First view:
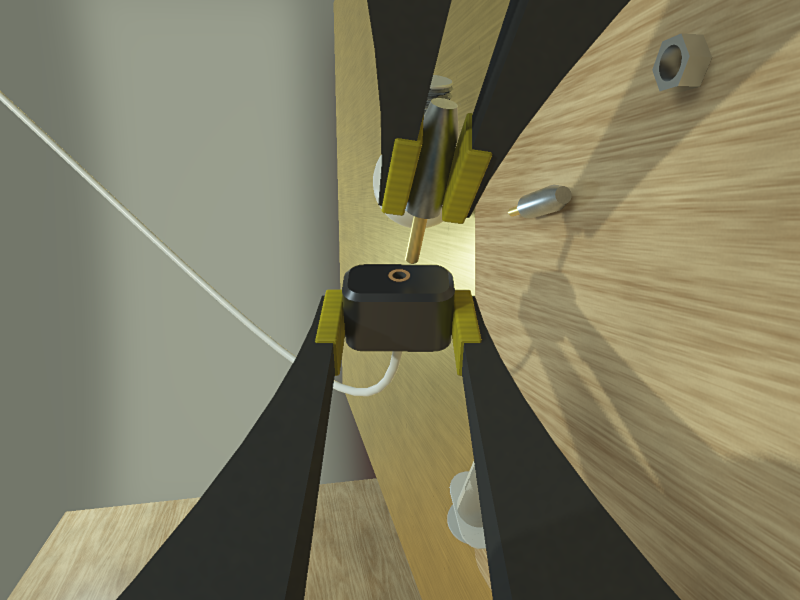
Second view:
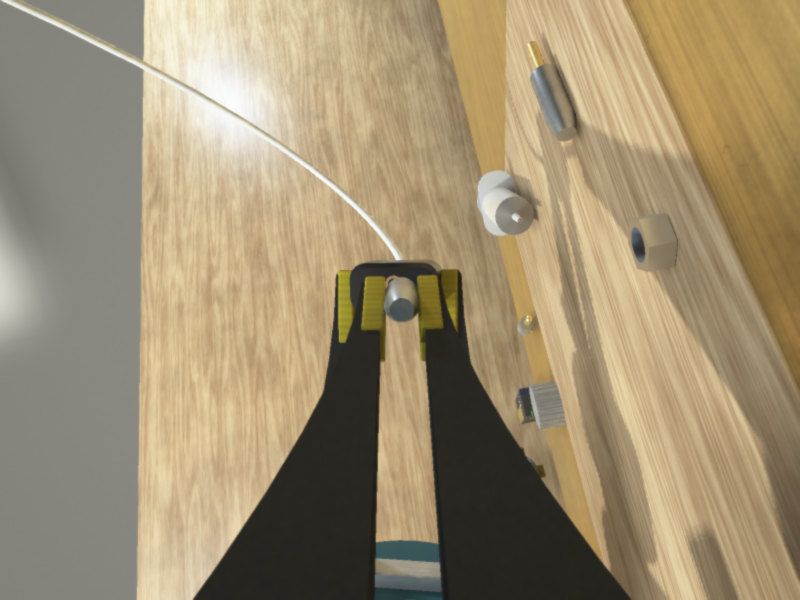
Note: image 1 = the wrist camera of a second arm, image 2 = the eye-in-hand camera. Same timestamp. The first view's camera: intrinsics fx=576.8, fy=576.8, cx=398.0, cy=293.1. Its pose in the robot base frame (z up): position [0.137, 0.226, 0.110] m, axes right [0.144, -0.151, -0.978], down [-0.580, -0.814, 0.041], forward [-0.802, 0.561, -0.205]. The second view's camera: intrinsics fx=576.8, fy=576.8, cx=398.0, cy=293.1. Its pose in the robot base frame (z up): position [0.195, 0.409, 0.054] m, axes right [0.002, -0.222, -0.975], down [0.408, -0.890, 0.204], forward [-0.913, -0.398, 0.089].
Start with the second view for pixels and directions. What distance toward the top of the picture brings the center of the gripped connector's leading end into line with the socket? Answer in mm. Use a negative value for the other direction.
-0.3
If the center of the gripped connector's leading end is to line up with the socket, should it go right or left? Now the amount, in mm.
Left, 3.6 mm
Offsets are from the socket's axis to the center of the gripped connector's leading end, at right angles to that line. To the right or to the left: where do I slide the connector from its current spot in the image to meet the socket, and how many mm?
To the left, 3.6 mm
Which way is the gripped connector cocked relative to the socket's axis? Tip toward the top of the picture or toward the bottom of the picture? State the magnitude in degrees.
Up, 3°
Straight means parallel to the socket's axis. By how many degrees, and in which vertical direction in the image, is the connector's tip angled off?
3° up
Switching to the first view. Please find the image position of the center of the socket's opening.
(399, 275)
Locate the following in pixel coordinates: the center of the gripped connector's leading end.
(411, 261)
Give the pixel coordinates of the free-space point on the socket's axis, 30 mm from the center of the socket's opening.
(399, 183)
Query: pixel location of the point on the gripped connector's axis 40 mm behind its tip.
(438, 134)
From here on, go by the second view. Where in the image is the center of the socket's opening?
(393, 284)
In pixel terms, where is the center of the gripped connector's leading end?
(401, 284)
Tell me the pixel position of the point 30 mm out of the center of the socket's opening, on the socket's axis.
(377, 293)
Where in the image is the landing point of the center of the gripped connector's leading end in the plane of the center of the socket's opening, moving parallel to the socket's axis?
(403, 283)
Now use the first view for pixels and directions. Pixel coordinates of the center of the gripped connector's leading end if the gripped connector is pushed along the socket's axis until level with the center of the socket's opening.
(411, 274)
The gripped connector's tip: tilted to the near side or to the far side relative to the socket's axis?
Far side
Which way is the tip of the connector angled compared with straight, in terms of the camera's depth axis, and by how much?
Away from the camera, 3°
